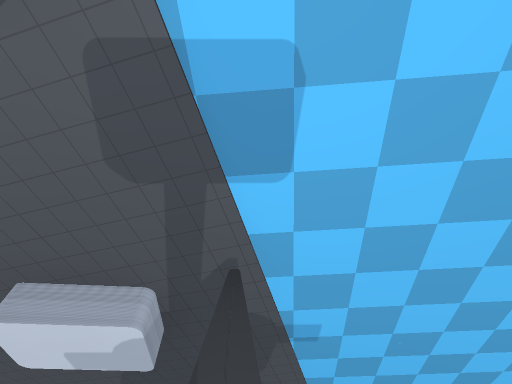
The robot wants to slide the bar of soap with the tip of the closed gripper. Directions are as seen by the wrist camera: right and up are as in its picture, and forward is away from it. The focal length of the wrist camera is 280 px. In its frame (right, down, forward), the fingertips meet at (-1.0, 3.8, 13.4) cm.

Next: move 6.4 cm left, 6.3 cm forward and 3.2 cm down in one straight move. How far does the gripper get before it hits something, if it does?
About 3.7 cm

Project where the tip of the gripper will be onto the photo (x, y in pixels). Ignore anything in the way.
(151, 291)

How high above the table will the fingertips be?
-2.0 cm
